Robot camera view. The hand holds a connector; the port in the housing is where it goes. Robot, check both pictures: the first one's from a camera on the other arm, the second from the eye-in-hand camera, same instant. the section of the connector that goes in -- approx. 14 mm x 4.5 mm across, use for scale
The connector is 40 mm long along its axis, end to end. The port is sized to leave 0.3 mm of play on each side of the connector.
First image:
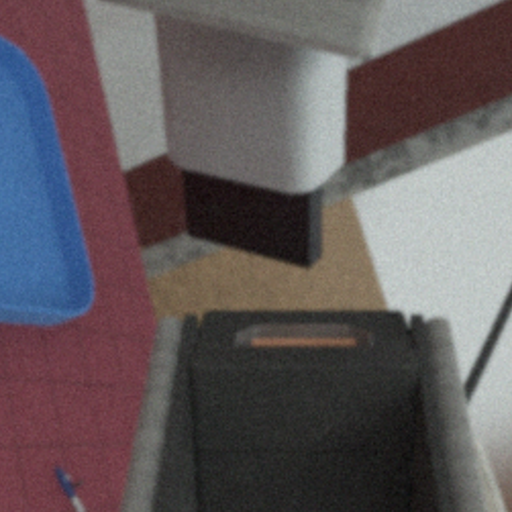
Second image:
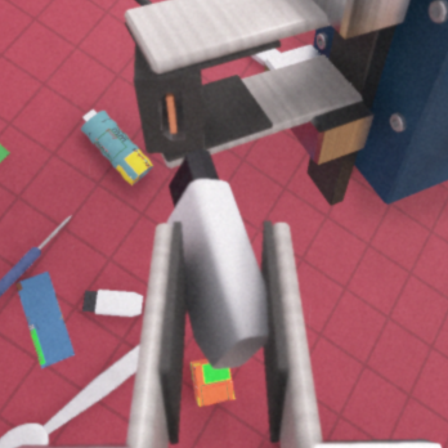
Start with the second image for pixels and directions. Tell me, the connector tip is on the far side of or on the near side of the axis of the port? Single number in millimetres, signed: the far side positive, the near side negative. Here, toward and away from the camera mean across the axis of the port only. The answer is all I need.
4.6
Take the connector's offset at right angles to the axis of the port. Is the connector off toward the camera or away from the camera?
away from the camera
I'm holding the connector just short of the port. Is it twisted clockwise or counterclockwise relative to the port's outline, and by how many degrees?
Clockwise, 27 degrees.
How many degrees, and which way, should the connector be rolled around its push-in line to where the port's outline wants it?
27° counterclockwise.
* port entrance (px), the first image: [303, 334]
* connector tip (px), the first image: [257, 244]
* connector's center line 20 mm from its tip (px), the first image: [250, 50]
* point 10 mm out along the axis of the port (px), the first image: [303, 248]
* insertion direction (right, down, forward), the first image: [0.00, 0.94, 0.34]
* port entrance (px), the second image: [171, 118]
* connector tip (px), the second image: [186, 170]
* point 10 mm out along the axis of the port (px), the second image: [172, 152]
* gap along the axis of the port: 11.4 mm
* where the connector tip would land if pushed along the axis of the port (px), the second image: [184, 132]
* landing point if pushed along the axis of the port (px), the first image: [259, 345]
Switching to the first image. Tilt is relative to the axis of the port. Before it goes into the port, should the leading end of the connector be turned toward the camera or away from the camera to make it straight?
toward
